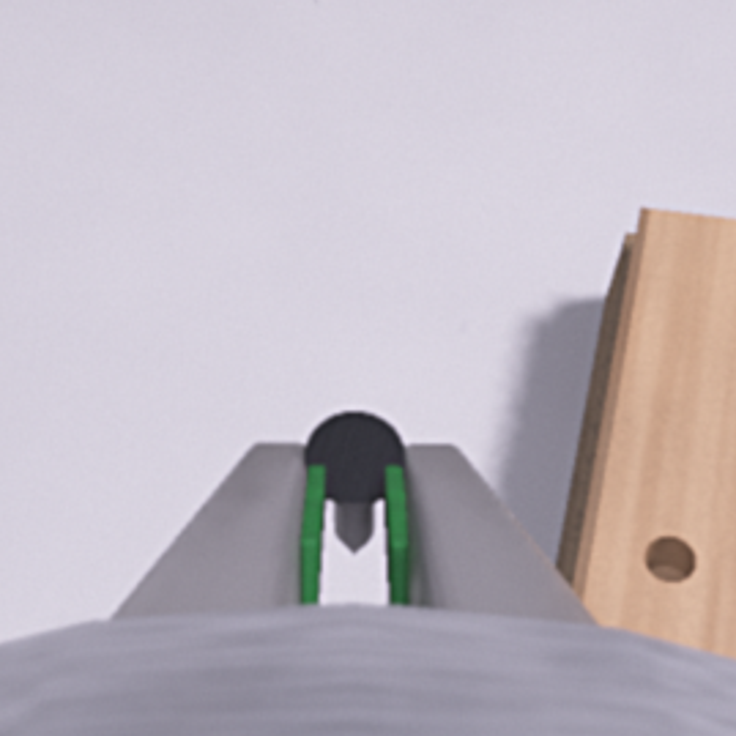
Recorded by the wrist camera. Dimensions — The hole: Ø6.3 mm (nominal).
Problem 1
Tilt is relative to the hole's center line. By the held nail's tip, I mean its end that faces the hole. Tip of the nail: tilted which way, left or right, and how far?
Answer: 7° to the left
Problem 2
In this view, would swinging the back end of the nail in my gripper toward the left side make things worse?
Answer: No
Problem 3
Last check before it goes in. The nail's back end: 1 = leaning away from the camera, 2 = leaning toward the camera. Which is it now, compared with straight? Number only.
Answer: 2
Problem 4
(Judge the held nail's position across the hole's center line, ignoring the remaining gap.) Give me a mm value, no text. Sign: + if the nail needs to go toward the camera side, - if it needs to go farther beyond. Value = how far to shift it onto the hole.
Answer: -1
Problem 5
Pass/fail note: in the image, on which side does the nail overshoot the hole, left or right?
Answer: Left
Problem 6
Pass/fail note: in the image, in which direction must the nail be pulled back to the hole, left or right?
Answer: Right
